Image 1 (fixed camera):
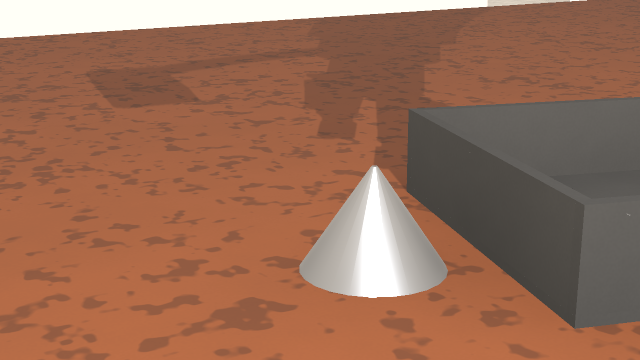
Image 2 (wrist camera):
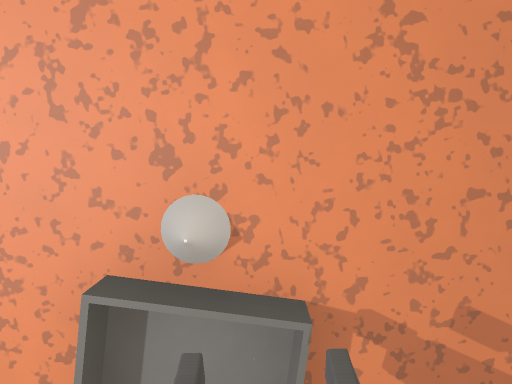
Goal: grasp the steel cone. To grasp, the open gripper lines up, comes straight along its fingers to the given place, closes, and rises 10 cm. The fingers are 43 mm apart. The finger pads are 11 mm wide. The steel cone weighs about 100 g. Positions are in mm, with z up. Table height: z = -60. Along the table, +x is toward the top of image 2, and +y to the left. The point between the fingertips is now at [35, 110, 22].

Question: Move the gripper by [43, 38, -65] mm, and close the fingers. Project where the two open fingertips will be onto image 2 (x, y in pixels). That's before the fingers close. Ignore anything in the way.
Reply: [149, 216] and [230, 213]

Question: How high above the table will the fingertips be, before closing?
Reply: 17 mm

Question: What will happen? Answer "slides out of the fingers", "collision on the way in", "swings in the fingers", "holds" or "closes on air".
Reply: slides out of the fingers
